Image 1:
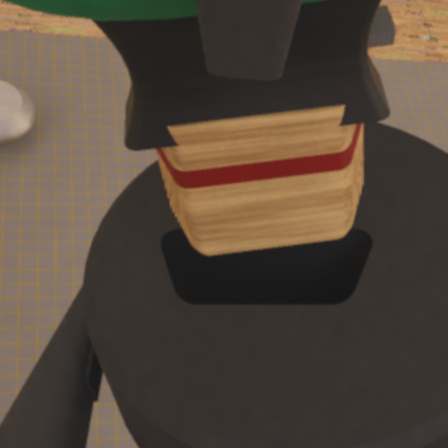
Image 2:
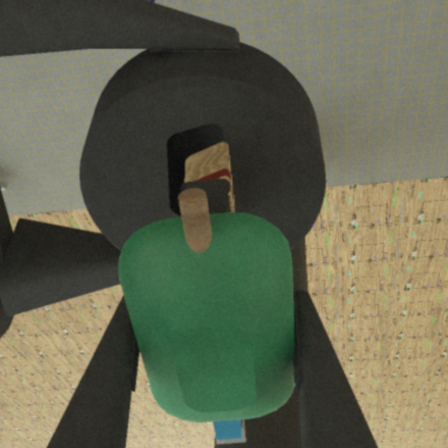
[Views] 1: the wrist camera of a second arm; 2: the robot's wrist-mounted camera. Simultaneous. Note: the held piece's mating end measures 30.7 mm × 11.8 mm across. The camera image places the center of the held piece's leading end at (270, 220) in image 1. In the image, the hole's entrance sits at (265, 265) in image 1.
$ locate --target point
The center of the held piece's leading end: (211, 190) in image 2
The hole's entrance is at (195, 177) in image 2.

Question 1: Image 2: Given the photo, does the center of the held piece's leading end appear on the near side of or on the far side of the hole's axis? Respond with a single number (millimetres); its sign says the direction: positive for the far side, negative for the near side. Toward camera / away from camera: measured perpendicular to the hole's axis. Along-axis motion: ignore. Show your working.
Image 2: tip at (211, 190), hole at (195, 177)
Image 1: tip at (270, 220), hole at (265, 265)
Let g be the gap along the axis, d the offset away from image 2's camera, and s the offset to the right in image 2
s ≈ 4.9 mm
In image 2 it looks 3.3 mm out along the axis: 0.58 g + 0.81 d - 0.02 s = 3.3
In image 1 it looks 1.2 mm across the axis (right is positive): 0.99 d + 0.14 s = 1.2
Solving: g = 5.1 mm, d = 0.5 mm
Final answer: 0.5

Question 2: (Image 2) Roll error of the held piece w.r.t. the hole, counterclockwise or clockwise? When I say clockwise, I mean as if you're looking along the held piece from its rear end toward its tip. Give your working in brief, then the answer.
Across its tip, its midline runs from (191, 192) to (231, 188)
Matched to the hole, that would run from (191, 190) to (231, 190)
So it's rolled about 7° counterclockwise
Final answer: counterclockwise

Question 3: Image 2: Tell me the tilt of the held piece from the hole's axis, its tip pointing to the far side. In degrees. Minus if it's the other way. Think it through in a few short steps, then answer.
If it were straight, the held piece would be seen about 37° from end-on
It's seen about 33° from end-on
Its rear end leans 37 - 33 = 4° to the near side, so its tip points to the far side
Final answer: 4

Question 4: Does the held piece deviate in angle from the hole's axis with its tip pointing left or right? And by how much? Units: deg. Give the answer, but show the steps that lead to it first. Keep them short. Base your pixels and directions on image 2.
Tip at (211, 190)
50 mm back along its center line: (214, 318)
If it were straight, that would be at (205, 326)
The difference has a component of 8.4 px right
At about 4.5 px/mm, that's 8.4 / 4.5 = 1.9 mm
Its rear end leans asin(1.9 / 50) = 2° that way, so its tip points left
Final answer: left, 2°

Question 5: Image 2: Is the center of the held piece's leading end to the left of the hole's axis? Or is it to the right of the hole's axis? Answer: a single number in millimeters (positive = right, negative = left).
4.9

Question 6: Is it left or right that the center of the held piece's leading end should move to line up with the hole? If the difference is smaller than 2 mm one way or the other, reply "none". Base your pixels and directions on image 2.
left
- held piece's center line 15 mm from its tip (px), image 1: (260, 147)
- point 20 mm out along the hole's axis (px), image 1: (259, 175)
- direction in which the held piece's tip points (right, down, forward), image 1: [0.06, 0.62, 0.78]
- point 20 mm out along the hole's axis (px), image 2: (191, 222)
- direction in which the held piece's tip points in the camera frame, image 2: [-0.02, -0.69, 0.72]
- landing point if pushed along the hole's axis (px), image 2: (212, 179)
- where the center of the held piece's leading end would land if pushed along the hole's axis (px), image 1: (271, 241)

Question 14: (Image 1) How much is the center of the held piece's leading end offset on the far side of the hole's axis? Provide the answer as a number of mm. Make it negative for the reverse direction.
4.8

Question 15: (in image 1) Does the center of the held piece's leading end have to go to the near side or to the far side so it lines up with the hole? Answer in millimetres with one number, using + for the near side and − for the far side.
4.8

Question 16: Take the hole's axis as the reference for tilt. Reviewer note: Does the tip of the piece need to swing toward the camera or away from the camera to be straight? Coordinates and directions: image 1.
The tip needs to swing 3° away from the camera.

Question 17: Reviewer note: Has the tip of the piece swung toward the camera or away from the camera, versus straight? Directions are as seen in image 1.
The tip has swung 3° toward the camera.

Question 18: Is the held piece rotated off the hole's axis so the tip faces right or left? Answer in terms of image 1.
right

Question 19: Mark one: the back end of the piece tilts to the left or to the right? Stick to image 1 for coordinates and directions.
left
